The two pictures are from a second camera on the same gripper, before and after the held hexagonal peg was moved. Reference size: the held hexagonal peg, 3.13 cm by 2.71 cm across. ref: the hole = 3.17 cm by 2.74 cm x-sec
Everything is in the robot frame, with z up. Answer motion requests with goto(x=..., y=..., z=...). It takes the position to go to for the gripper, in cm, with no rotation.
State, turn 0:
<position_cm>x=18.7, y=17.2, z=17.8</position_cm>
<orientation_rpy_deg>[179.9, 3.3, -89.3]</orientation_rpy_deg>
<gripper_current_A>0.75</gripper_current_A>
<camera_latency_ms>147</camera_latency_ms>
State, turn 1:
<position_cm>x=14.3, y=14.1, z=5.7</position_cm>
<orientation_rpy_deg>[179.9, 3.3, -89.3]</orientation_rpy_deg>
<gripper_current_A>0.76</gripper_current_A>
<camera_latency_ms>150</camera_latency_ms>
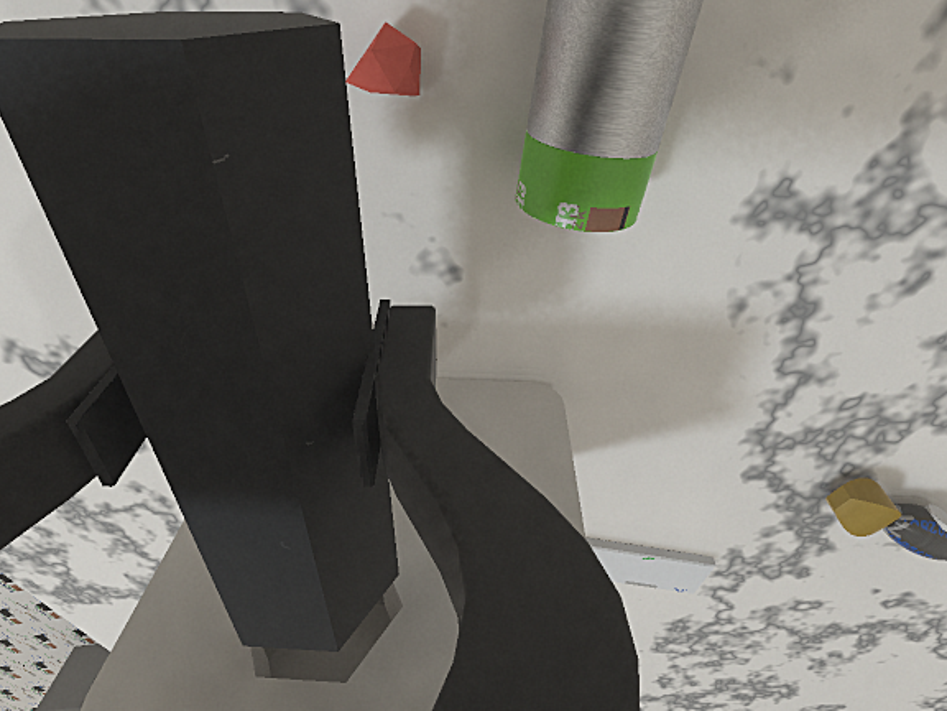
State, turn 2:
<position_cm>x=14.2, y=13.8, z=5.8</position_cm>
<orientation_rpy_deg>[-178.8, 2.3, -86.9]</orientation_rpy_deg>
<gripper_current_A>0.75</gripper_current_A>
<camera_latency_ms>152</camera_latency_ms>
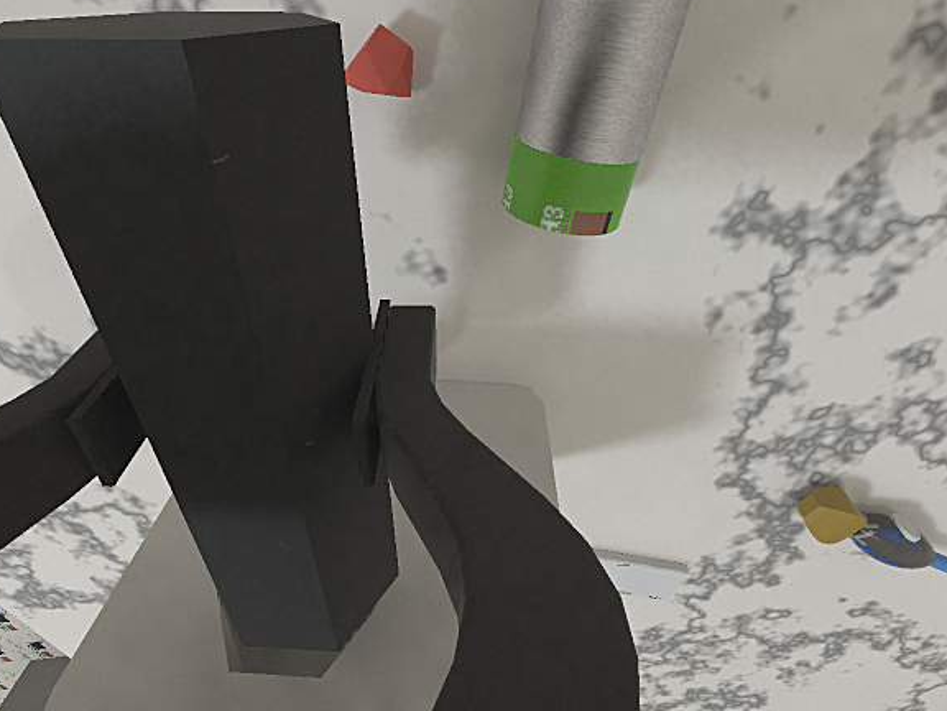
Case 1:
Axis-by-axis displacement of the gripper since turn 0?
x=-4.5, y=-3.4, z=-12.0
